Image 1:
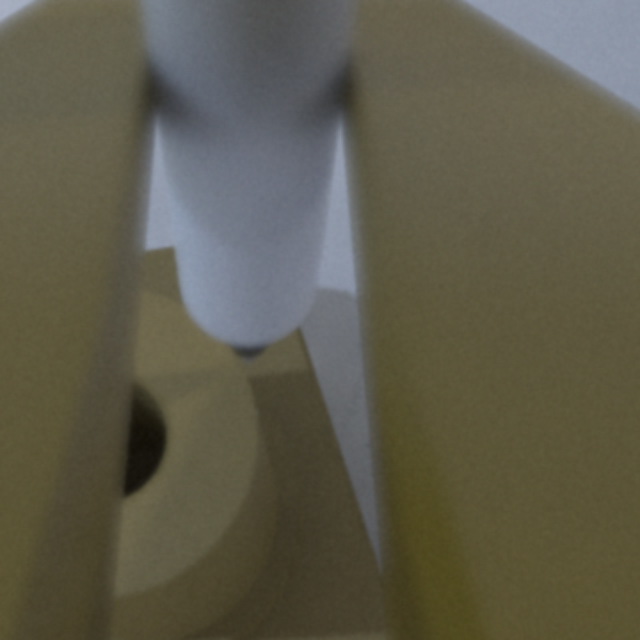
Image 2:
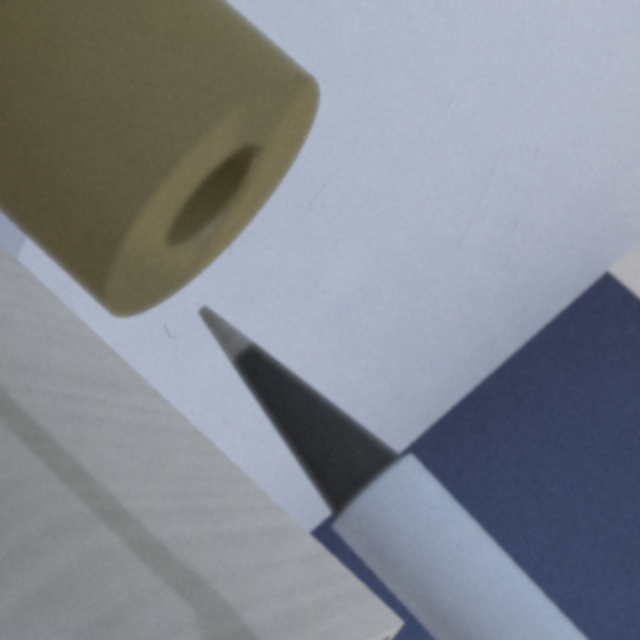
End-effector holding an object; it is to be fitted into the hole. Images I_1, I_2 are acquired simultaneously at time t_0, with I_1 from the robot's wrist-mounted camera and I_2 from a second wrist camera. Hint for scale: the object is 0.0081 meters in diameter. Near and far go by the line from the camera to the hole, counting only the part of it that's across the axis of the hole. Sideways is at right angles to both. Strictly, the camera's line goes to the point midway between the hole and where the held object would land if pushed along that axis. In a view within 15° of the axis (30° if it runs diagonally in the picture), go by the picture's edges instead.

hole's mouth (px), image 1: (101, 436)
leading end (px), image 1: (248, 357)
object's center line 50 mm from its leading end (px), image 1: (248, 72)
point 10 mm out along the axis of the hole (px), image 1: (79, 401)
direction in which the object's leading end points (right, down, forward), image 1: [0.00, 0.39, 0.92]
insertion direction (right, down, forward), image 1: [0.07, 0.42, 0.91]
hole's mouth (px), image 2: (214, 200)
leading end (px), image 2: (201, 309)
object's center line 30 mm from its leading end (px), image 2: (469, 595)
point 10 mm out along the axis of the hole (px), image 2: (315, 292)
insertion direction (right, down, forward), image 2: [-0.71, -0.68, 0.17]
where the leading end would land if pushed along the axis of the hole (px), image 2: (182, 291)
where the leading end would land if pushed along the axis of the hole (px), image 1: (250, 365)
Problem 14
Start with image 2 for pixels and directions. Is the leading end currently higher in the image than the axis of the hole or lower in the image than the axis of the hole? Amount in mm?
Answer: lower, 7 mm
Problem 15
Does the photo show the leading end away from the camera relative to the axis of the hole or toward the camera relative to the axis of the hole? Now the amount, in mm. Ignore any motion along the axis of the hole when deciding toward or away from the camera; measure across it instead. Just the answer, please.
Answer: away, 10 mm
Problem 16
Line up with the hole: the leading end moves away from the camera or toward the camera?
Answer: toward
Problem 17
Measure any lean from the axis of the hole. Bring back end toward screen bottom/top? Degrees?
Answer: Toward screen top, 4°
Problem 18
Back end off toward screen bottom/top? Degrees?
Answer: Toward screen bottom, 4°
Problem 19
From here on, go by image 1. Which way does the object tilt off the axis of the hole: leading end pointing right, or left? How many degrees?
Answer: left, 3°
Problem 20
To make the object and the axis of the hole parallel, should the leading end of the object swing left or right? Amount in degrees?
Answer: right, 3°
